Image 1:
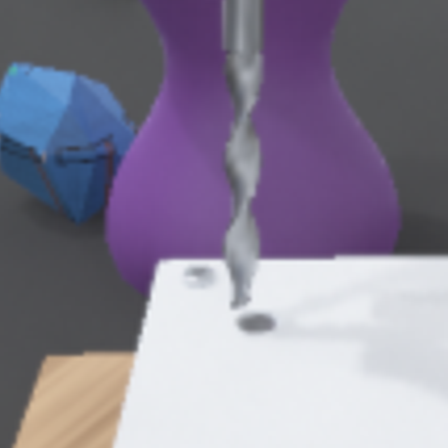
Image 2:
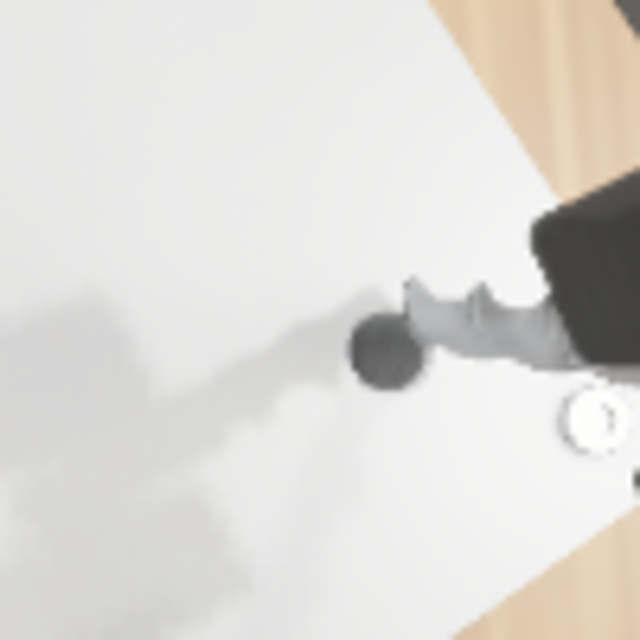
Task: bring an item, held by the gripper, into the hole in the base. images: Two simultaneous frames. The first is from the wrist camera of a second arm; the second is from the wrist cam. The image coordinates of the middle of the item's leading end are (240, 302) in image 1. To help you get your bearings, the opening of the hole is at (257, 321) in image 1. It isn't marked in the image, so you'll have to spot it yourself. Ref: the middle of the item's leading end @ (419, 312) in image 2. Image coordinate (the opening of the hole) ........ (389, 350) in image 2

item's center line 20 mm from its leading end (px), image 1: (242, 139)
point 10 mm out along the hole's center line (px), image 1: (254, 246)
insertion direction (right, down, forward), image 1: [0.00, 0.93, 0.36]
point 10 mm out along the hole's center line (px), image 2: (441, 338)
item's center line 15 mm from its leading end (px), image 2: (514, 325)
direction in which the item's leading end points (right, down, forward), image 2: [-0.21, -0.09, 0.97]
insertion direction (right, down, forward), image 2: [-0.17, 0.04, 0.98]
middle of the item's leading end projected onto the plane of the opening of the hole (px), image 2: (403, 316)
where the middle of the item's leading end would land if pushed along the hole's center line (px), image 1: (241, 326)

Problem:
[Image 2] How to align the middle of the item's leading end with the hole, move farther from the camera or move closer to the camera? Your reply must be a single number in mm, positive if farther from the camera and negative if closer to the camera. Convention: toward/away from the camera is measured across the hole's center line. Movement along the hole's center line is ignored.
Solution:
-1.3

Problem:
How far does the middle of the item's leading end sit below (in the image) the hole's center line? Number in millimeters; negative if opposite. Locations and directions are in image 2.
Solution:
-1.7

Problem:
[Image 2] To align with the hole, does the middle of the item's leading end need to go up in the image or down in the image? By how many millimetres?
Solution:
1.7 mm down

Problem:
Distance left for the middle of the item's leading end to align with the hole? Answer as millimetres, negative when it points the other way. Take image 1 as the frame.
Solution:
-1.9

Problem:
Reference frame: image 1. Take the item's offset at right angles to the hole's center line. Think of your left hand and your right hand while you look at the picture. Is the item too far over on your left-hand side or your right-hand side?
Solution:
It's too far over on the left-hand side.
